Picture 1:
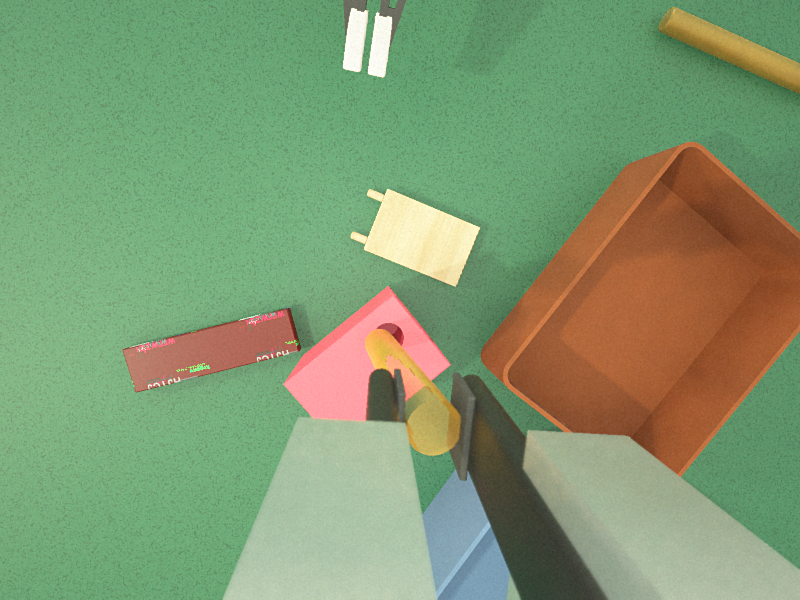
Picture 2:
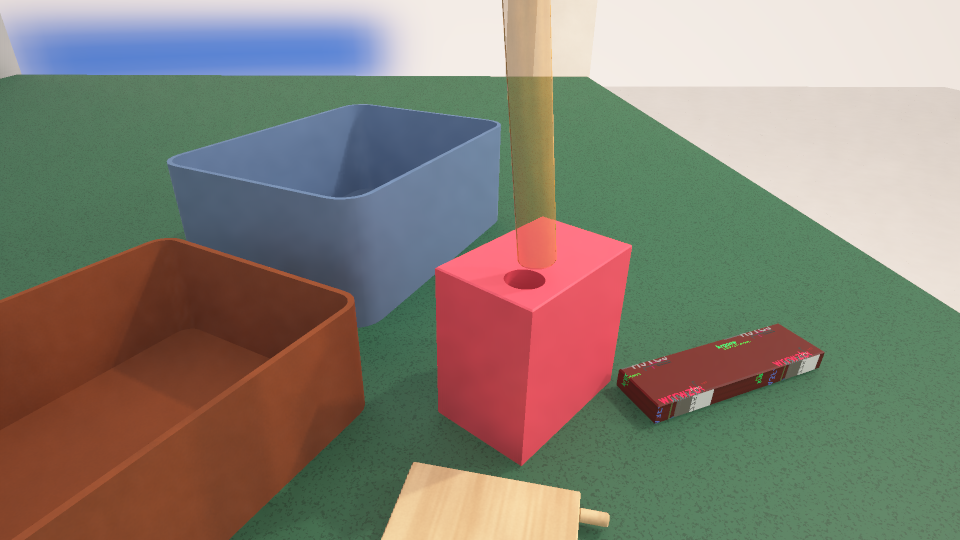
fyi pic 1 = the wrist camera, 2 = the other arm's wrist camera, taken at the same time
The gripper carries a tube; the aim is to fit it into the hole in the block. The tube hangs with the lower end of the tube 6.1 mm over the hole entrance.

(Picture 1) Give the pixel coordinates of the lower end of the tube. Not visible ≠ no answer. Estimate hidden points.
(379, 343)
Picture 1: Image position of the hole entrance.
(388, 338)
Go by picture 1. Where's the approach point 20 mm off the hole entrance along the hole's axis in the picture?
(390, 345)
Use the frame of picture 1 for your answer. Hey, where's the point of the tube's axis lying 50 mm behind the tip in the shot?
(396, 369)
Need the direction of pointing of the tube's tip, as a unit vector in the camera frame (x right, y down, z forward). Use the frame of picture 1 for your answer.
[-0.17, -0.11, 0.98]
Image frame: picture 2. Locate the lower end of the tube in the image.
(537, 261)
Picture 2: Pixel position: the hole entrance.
(524, 279)
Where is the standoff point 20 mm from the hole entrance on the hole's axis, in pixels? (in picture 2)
(527, 226)
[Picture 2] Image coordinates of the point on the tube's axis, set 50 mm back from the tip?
(531, 116)
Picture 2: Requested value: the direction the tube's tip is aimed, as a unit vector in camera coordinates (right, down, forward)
[0.09, 0.88, 0.48]
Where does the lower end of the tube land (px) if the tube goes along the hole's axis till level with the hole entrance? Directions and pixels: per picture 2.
(535, 276)
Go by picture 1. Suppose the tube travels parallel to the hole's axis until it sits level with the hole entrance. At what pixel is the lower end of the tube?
(379, 340)
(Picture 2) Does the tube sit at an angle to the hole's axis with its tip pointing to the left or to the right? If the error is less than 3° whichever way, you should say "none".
right
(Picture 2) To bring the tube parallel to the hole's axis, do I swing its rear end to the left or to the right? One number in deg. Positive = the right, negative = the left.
6
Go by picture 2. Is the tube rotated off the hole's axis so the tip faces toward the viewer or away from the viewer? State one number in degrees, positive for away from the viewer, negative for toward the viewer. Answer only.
1
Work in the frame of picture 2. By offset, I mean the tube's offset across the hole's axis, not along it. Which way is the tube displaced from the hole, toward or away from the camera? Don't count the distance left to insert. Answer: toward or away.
away
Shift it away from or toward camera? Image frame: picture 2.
Toward
